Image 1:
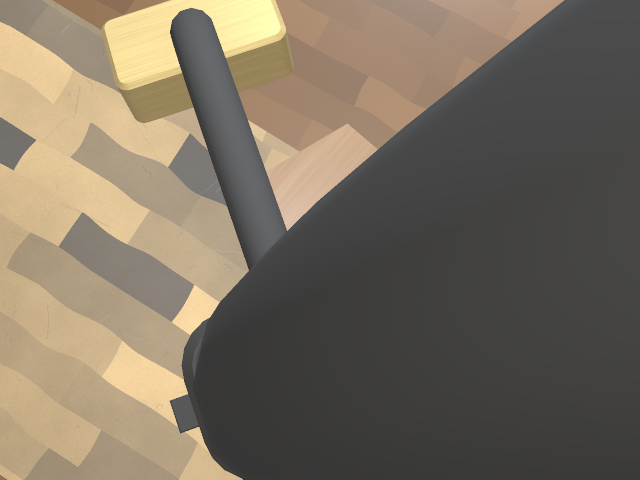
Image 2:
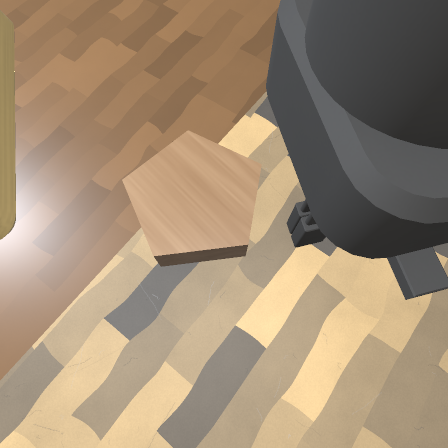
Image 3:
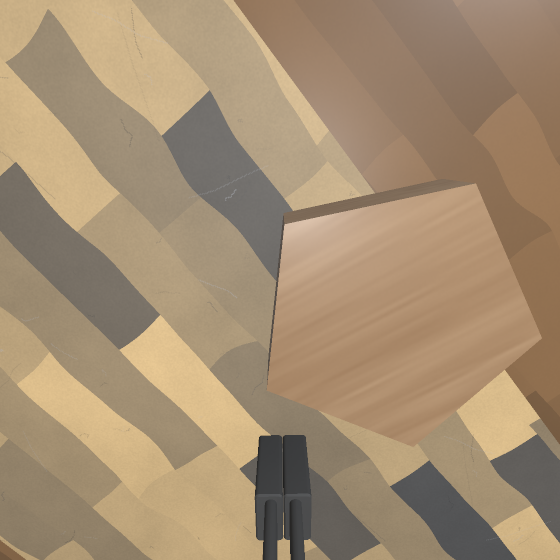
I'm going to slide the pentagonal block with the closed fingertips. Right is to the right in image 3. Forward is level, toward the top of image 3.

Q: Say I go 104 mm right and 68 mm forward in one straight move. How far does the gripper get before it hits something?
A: About 25 mm
